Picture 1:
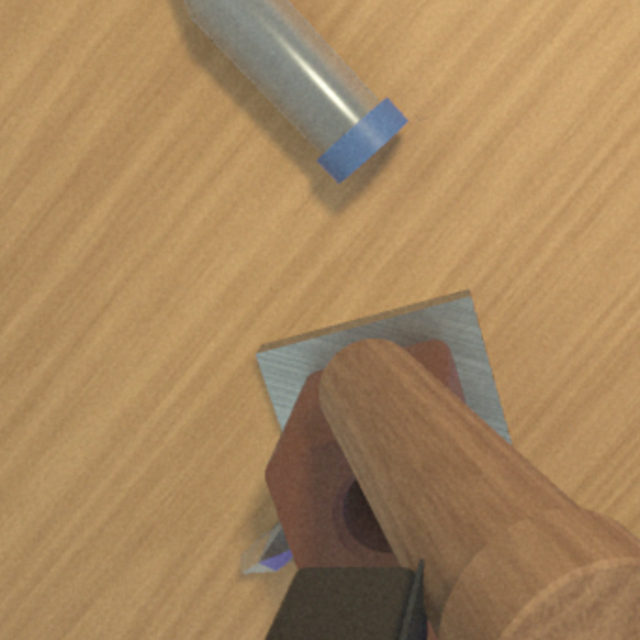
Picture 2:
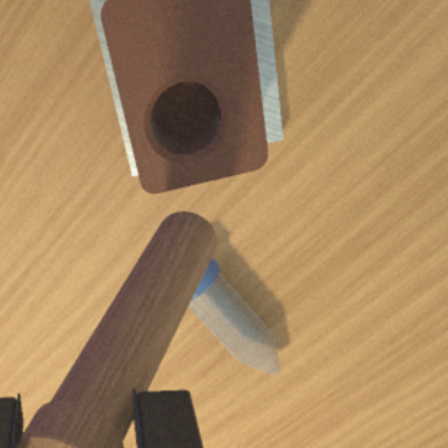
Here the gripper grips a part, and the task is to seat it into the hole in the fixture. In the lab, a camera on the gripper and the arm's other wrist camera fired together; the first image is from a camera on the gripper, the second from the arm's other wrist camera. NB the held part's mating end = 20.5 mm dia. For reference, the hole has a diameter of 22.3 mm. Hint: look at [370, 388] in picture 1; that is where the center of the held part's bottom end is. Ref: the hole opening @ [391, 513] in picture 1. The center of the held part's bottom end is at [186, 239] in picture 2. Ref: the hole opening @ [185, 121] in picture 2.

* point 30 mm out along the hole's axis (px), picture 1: [381, 596]
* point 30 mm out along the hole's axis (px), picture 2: [186, 152]
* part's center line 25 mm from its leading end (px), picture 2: [164, 280]
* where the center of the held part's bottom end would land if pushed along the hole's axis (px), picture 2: [186, 225]
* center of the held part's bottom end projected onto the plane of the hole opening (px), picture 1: [375, 368]
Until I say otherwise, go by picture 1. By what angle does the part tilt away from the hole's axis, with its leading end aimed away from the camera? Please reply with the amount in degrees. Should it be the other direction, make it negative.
+9.2
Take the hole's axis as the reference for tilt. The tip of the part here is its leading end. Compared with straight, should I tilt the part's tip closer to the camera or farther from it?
Closer to the camera.
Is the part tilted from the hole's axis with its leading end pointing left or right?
left
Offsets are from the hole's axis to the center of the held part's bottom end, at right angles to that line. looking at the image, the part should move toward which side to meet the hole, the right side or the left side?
the right side
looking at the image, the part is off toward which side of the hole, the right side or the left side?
the left side
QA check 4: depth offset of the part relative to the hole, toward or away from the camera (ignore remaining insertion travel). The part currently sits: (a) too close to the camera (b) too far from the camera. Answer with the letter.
a
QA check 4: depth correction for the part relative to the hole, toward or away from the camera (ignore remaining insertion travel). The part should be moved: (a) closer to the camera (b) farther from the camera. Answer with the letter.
b
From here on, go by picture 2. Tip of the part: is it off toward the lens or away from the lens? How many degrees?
Toward the lens, 5.2°
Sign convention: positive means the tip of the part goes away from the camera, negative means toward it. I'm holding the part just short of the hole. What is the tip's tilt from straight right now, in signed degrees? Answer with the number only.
-5.2
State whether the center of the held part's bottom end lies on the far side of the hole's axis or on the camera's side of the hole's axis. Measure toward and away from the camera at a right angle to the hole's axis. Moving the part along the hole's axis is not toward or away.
far side
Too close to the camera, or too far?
Too far.
